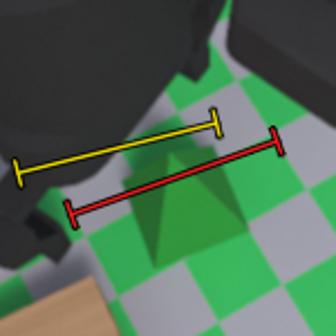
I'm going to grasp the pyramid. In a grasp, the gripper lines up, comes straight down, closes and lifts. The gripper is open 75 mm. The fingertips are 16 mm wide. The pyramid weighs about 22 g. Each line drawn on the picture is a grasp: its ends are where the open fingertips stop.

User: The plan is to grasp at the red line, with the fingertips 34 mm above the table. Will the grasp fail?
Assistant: No.
